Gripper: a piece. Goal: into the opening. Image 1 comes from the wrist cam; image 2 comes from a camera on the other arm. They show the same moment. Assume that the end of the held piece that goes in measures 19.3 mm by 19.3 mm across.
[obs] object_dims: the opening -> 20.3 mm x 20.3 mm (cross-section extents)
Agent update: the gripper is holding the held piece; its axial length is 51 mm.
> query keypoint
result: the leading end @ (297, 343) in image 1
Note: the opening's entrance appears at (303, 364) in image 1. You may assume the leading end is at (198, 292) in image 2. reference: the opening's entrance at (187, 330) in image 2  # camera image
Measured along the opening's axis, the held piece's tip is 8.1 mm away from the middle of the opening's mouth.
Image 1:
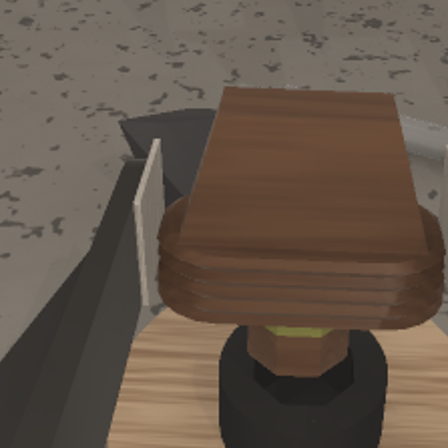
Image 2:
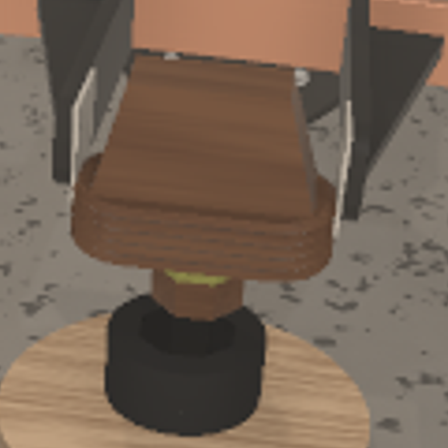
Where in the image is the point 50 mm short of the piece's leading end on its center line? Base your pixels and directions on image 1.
(308, 111)

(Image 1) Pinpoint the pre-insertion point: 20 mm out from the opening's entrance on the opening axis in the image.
(307, 288)

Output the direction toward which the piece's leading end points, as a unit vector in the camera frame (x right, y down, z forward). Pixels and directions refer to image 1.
[-0.04, 0.94, 0.33]

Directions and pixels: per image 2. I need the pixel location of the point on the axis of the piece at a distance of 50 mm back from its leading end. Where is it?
(211, 83)

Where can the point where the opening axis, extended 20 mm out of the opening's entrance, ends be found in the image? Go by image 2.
(193, 247)

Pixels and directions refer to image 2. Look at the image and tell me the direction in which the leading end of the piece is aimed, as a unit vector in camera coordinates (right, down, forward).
[0.01, 0.78, 0.62]

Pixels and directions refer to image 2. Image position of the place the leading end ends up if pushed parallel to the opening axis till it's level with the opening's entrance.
(195, 325)

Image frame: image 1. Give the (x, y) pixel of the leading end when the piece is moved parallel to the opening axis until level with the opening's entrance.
(295, 373)

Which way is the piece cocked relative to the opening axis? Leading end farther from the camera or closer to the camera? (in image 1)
closer

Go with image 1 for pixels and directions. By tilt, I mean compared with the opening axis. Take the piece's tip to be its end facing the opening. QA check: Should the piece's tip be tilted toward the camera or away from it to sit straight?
The tip should be tilted 6° away from the camera.

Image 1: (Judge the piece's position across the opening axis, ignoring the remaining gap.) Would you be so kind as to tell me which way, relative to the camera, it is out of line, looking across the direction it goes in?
Toward the camera

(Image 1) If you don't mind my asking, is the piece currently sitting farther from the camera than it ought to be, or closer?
closer

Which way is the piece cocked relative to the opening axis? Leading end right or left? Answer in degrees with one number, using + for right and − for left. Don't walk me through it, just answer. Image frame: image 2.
0
